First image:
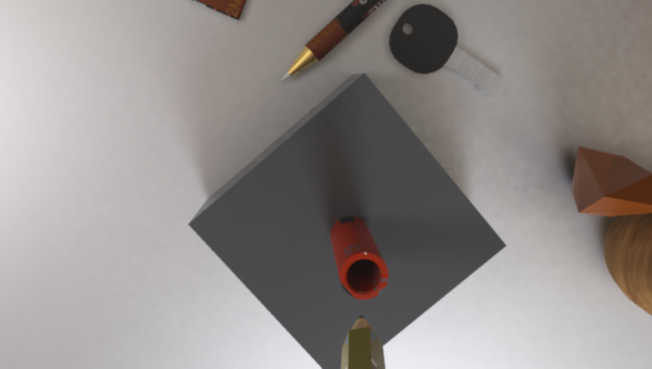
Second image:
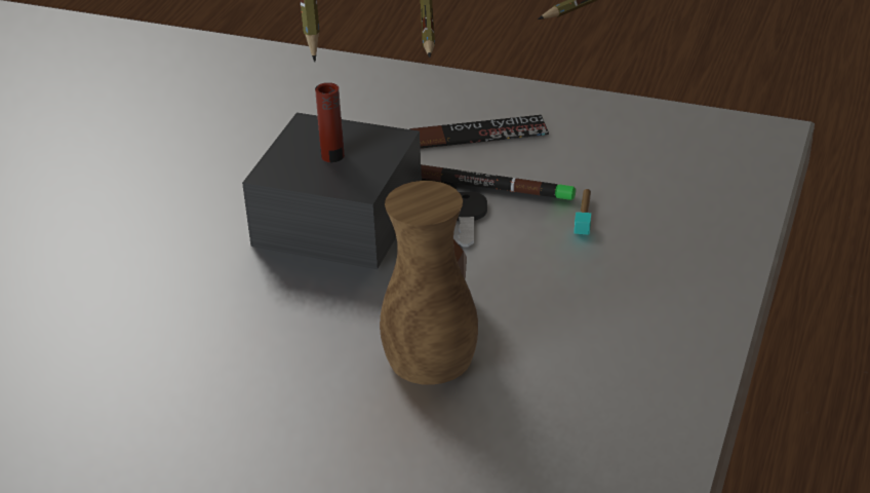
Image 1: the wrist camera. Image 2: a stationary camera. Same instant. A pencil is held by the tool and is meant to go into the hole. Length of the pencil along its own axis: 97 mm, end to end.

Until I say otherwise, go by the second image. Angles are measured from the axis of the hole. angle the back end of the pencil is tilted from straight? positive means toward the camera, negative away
-5.7°

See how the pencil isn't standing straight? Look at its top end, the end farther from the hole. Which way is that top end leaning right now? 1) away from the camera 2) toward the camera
1

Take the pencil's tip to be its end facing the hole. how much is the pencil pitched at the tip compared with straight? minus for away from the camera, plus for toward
+5.7°

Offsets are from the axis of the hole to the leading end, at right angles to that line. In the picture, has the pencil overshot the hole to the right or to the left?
It has overshot to the left.
